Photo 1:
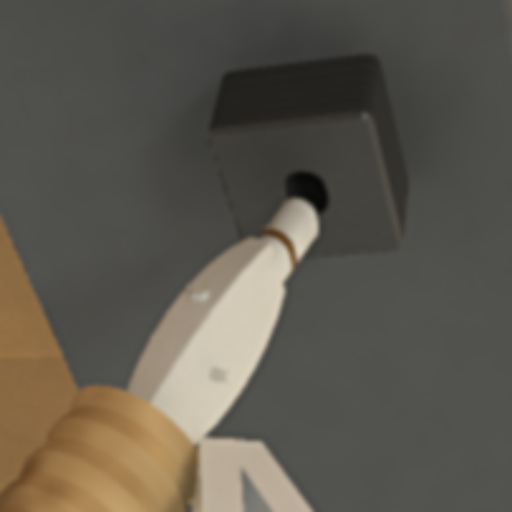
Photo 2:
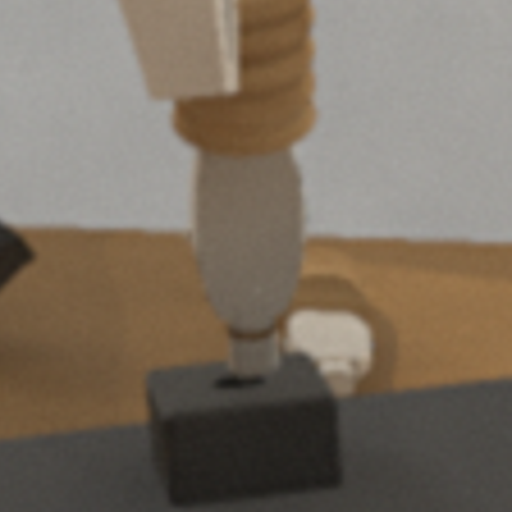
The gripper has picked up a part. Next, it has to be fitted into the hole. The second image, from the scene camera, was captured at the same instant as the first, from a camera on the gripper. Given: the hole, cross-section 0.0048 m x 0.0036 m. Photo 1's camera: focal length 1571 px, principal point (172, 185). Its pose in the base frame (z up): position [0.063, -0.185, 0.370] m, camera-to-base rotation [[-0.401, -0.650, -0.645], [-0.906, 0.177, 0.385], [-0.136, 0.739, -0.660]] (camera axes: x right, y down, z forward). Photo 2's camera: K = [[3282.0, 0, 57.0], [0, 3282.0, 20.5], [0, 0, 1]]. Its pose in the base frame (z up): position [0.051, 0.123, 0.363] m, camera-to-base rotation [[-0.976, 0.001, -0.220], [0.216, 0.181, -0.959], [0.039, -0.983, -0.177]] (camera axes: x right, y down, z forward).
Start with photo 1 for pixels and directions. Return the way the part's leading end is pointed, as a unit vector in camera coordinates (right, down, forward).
[0.51, -0.63, 0.59]

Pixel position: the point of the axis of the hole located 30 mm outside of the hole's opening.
(258, 471)

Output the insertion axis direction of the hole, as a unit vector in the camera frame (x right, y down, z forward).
[0.17, -0.64, 0.75]

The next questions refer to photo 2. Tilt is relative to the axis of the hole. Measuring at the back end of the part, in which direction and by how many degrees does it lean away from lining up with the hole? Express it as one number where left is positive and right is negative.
-2°

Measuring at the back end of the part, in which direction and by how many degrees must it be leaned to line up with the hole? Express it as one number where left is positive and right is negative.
+2°

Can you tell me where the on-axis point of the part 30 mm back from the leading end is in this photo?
(242, 80)

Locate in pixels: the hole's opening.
(238, 381)

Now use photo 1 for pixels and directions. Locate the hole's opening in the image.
(306, 193)

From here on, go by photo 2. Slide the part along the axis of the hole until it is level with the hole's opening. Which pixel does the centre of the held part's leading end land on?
(254, 380)

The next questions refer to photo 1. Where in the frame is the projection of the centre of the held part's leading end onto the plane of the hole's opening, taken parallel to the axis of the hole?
(303, 206)

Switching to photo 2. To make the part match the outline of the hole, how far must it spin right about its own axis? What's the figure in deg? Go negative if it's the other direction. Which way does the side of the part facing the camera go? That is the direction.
2

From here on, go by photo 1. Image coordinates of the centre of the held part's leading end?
(302, 216)

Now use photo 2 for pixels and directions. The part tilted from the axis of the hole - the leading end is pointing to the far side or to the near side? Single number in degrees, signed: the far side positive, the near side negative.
21

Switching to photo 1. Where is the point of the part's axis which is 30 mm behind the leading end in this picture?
(112, 480)

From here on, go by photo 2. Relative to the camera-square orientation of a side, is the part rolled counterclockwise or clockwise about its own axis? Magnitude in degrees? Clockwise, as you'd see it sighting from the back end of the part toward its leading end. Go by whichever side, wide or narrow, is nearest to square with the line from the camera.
Can't tell exactly from this view: somewhere between 24° clockwise and 20° counterclockwise. I'd look again from closer, or from another side.

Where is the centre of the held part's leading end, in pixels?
(252, 366)

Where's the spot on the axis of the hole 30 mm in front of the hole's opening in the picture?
(208, 47)

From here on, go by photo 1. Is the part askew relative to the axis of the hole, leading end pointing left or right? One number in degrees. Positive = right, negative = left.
20

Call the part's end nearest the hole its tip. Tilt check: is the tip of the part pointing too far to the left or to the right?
right
